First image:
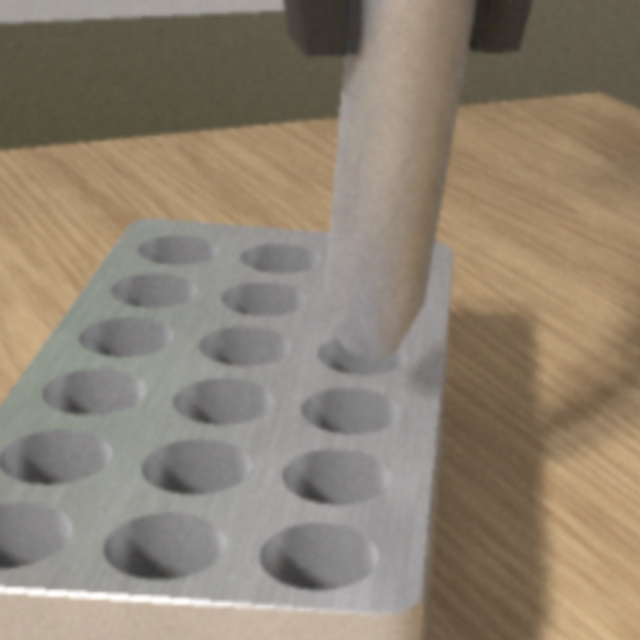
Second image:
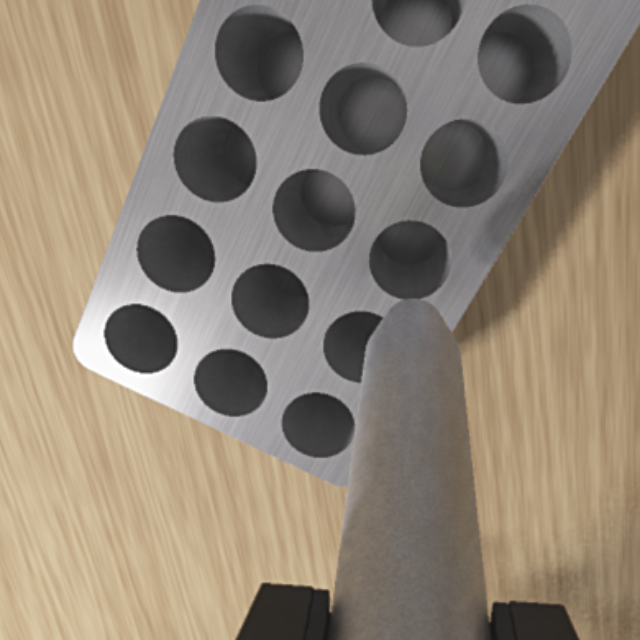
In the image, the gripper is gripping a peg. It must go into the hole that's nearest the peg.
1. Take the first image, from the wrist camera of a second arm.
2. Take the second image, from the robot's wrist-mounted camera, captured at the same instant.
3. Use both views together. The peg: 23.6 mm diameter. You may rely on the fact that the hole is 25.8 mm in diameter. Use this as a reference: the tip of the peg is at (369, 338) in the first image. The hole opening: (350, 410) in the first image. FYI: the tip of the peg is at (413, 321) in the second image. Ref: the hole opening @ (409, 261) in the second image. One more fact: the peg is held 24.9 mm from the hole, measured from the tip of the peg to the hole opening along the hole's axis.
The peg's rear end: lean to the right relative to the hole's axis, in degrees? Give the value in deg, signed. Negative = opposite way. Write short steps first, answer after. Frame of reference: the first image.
Tip at (369, 338)
50 mm back along its center line: (393, 153)
If it were straight, that would be at (371, 123)
The difference has a component of 21.3 px to the right
At about 4.69 px/mm, that's 21.3 / 4.69 = 4.5 mm
Its rear end leans asin(4.5 / 50) = 5° that way, so its tip points to the left
Answer: 5

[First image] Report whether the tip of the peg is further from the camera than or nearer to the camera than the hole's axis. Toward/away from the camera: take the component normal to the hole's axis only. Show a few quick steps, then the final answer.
The first image: tip at (369, 338), hole at (350, 410)
The second image: tip at (413, 321), hole at (409, 261)
Let g be the gap along the axis, d the offset away from the first image's camera, and s the offset to the right in the first image
s ≈ 4.8 mm
In the first image it looks 17.5 mm out along the axis: 0.88 g + 0.47 d = 17.5
In the second image it looks 16.4 mm out along the axis: 0.25 g - 0.88 d + 0.39 s = 16.4
Solving: g = 24.9 mm, d = -9.4 mm
Answer: nearer

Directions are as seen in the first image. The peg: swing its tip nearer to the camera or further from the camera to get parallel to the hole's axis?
nearer
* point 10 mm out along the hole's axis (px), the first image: (350, 375)
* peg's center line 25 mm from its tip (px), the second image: (412, 387)
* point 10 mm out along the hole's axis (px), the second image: (410, 269)
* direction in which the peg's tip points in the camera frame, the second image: [0.07, -0.52, 0.85]
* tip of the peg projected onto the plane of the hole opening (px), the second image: (412, 292)
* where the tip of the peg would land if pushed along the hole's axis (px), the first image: (368, 428)

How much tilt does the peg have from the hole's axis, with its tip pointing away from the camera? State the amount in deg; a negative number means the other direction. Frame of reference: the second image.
-16

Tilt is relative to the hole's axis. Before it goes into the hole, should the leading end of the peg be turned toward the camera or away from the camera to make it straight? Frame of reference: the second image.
away
